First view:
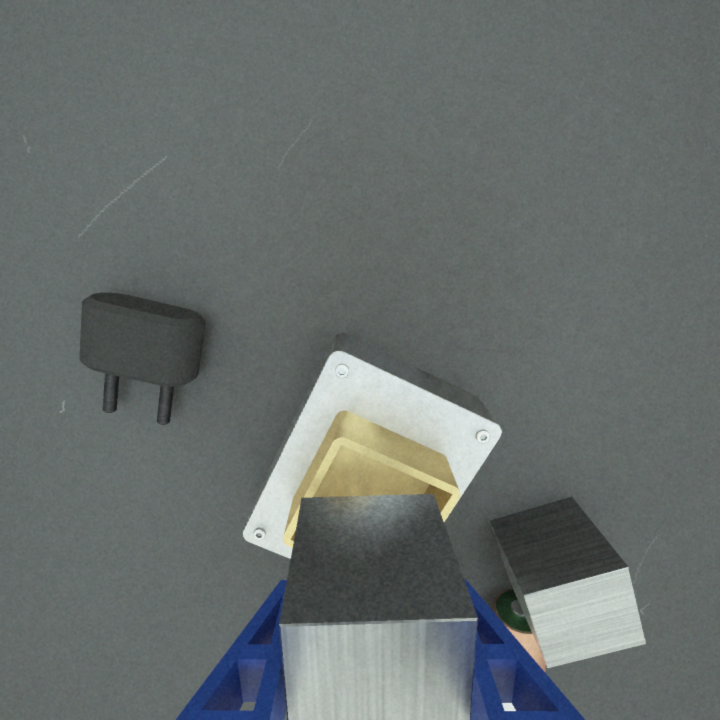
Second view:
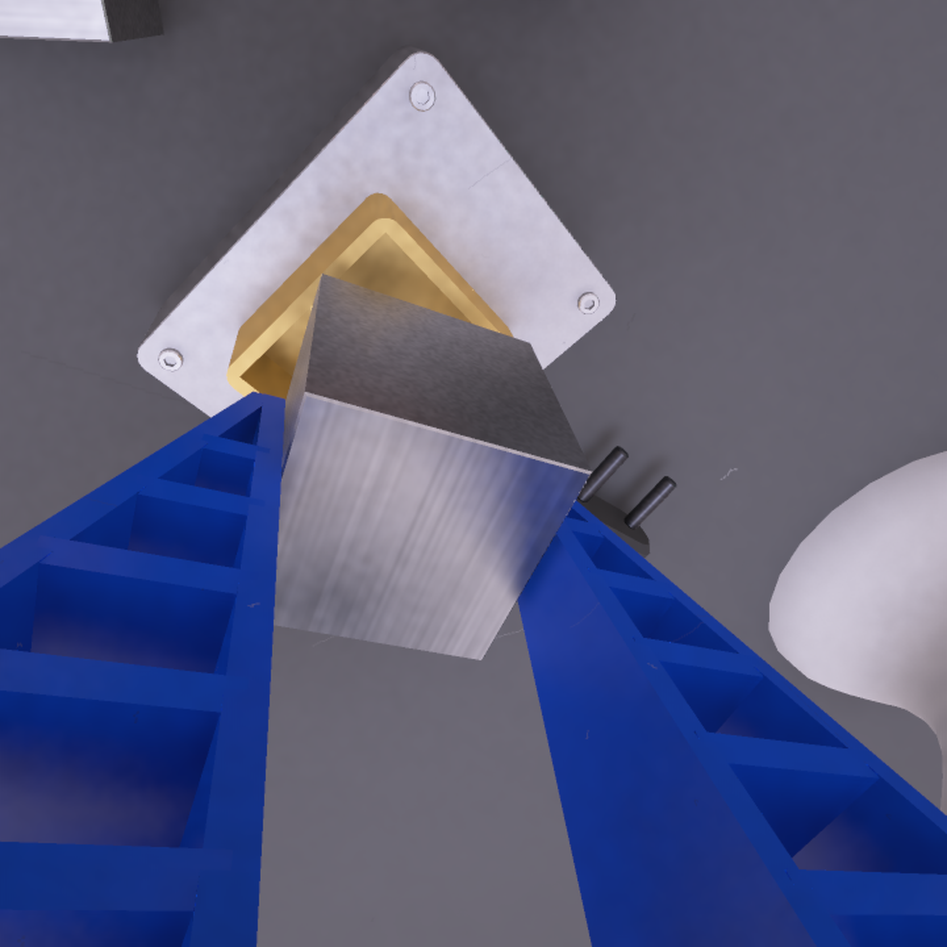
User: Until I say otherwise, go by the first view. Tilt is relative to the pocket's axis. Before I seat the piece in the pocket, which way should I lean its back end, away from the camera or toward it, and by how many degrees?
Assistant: Away from the camera, by 2 degrees.

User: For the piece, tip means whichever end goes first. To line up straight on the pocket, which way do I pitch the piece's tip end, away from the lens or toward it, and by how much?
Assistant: Toward the lens, 2°

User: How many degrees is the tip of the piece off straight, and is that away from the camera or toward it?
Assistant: 2°, away from the camera

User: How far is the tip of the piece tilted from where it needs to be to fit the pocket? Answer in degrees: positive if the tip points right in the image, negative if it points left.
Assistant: -2°

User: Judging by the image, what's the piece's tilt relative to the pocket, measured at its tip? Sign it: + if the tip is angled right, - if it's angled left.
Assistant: -2°

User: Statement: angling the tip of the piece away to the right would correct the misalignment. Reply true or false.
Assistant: true

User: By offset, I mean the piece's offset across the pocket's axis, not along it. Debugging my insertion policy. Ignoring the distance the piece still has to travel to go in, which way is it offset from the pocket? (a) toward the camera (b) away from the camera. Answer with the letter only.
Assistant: b

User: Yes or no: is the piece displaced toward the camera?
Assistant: No

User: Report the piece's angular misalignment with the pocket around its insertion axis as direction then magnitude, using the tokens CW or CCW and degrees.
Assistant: CCW 27

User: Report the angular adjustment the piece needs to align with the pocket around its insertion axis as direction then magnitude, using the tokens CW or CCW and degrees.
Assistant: CW 27

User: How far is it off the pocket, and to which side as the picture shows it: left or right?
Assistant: 0.6 mm to the left

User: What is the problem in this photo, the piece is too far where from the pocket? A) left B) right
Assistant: A

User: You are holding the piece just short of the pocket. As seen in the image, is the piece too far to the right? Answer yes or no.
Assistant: No
